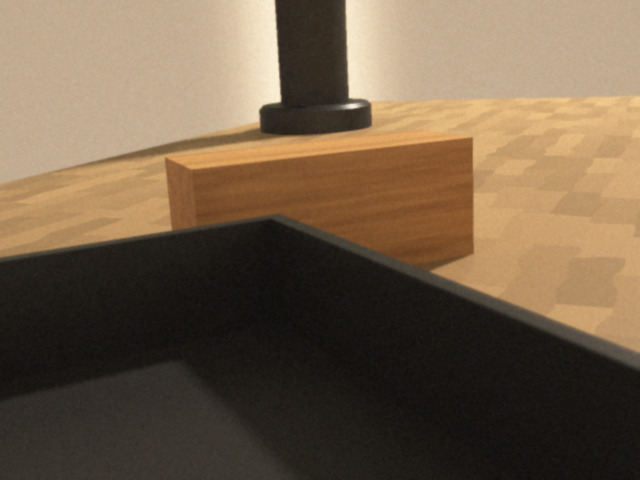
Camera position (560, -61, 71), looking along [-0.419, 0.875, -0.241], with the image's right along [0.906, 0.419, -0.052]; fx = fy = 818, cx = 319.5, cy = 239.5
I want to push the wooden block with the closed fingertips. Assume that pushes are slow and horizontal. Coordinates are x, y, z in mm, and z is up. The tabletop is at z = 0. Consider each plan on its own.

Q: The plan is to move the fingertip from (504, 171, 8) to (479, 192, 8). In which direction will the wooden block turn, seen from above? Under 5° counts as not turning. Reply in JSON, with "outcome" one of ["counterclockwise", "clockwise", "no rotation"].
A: {"outcome": "counterclockwise"}

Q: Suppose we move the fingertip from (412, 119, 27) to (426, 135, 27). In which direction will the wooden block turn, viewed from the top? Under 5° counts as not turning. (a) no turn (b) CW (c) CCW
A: a

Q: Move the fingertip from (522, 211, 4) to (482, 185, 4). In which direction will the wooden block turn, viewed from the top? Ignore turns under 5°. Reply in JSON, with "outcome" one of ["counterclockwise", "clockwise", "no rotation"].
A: {"outcome": "no rotation"}

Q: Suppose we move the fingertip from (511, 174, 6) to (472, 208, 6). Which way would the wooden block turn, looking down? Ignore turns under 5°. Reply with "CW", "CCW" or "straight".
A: CCW

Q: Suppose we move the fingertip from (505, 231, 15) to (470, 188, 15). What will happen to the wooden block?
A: It slides along with almost no turn.

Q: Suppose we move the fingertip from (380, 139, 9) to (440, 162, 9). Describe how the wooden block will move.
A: It slides, and turns counterclockwise by about 15° (seen from above).

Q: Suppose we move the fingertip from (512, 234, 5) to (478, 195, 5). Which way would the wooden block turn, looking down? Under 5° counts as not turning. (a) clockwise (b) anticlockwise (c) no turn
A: c

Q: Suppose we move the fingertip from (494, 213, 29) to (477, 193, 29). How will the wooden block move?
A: It slides along with almost no turn.
